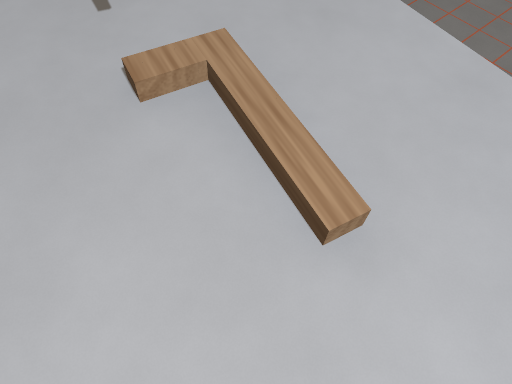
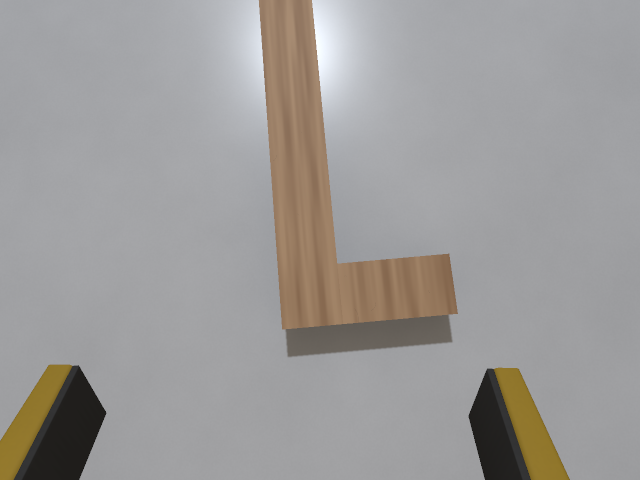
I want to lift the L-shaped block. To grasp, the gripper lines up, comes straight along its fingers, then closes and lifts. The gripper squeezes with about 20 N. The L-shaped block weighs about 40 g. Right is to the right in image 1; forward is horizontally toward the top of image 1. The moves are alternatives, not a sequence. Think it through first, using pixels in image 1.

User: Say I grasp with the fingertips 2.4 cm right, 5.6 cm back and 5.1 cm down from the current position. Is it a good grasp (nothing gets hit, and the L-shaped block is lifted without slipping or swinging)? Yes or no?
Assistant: Open fingertips: (160, 90) and (318, 49)
Their height above the table: 2.1 cm
Way in: clear.
The fingers overlap it by 0.3 cm from their tips.
Width at the pads: 2.2 cm
Once gripped, the pads press on it about 5° from head-on.
Weight: about 40 g
Center of mass: (242, 107)
The pads can hold that.
Answer: Yes

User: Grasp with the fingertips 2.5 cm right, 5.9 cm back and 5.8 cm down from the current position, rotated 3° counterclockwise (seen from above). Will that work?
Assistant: Open fingertips: (164, 105) and (316, 59)
Their height above the table: 1.4 cm
Way in: clear.
The fingers overlap it by 1.3 cm from their tips.
Width at the pads: 2.3 cm
Once gripped, the pads press on it head-on.
Weight: about 40 g
Center of mass: (242, 107)
The pads can hold that.
Answer: Yes

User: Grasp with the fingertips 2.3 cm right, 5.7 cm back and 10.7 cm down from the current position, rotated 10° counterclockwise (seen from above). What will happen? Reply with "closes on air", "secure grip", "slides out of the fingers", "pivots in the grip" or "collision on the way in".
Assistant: Open fingertips: (178, 165) and (297, 109)
Their height above the table: -3.4 cm
Way in: a finger hits the L-shaped block at (121, 58).
Answer: collision on the way in

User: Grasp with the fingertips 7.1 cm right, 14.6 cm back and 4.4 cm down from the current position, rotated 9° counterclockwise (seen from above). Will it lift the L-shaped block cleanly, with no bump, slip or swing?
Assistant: Open fingertips: (256, 257) and (431, 155)
Their height above the table: 2.8 cm
Way in: clear.
Between the pads: nothing. They close 0.7 cm to the side of it.
Answer: No

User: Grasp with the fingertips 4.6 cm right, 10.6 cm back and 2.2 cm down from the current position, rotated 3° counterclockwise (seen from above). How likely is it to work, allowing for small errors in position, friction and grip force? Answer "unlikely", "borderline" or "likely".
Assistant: Open fingertips: (189, 125) and (385, 62)
Their height above the table: 5.0 cm
Way in: clear.
Between the pads: nothing. They close 3.6 cm to the side of it.
Answer: unlikely
